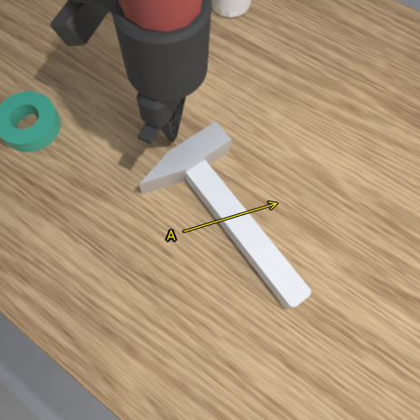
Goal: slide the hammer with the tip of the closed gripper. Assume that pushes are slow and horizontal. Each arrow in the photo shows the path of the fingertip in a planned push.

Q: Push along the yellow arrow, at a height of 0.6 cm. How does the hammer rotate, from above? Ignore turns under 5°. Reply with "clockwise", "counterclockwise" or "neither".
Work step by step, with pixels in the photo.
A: The push goes from [183, 231] to [276, 203].
In the photo, it goes mostly right.
The center of mass is at [195, 163].
The push's line passes below the center of mass.
Pushing right, below the center of mass, turns it counterclockwise.
Answer: counterclockwise
